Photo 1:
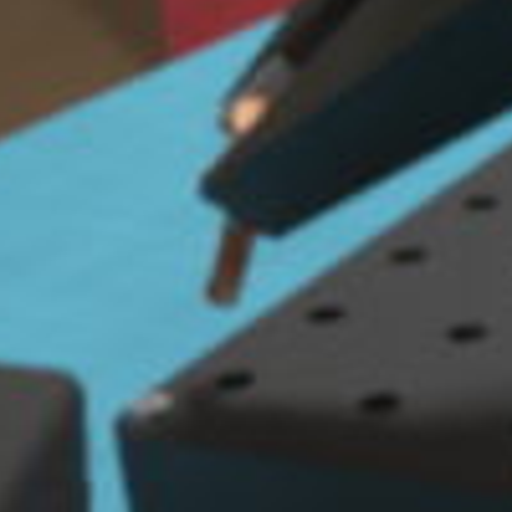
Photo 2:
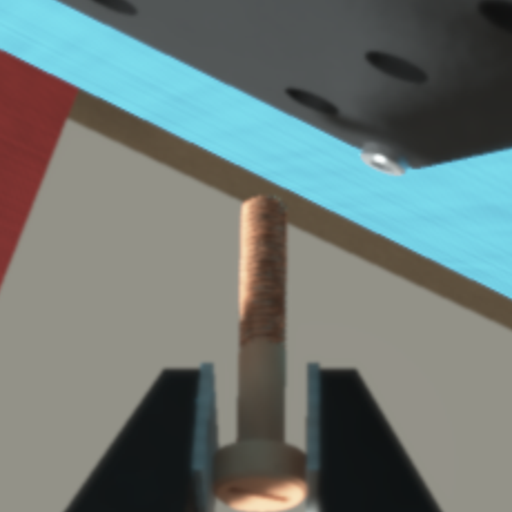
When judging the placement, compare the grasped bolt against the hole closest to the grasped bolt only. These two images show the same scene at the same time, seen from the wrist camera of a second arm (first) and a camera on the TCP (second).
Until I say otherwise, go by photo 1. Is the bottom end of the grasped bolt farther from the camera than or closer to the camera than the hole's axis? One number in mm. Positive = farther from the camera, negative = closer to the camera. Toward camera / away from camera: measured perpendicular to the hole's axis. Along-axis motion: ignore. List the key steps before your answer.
Photo 1: tip at (221, 296), hole at (233, 380)
Photo 2: tip at (264, 208), hole at (312, 101)
Let g be the gap along the axis, d the offset away from photo 1's camera, and s the offset to the right in photo 1
s ≈ 0.1 mm
In photo 1 it looks 11.8 mm out along the axis: 0.92 g + 0.4 d = 11.8
In photo 2 it looks -0.6 mm across the axis (right is positive): -0.92 d - 0.39 s = -0.6
Solving: g = 12.6 mm, d = 0.6 mm
Final answer: +0.6
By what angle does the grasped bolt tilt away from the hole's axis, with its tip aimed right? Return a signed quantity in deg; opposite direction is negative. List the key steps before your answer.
Tip at (221, 296)
10 mm back along its center line: (235, 246)
If it were straight, that would be at (211, 228)
The difference has a component of 21.0 px right
At about 7.49 px/mm, that's 21.0 / 7.49 = 2.8 mm
Its rear end leans asin(2.8 / 10) = 16° that way, so its tip points left
Final answer: -16
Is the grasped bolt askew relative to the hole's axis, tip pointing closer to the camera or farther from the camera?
Farther
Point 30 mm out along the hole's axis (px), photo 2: (211, 359)
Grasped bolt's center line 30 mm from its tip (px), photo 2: (260, 460)
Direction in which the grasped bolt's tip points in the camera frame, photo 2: [0.00, -0.91, 0.41]
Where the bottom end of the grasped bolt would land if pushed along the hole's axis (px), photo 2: (307, 99)
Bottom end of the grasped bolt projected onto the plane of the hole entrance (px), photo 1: (234, 379)
